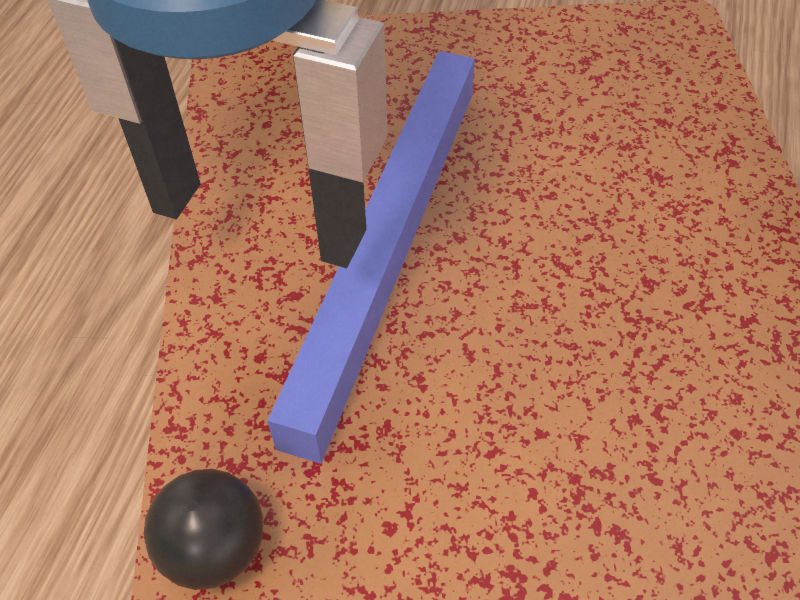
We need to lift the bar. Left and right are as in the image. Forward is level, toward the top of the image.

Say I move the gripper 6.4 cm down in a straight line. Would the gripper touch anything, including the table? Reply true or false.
true
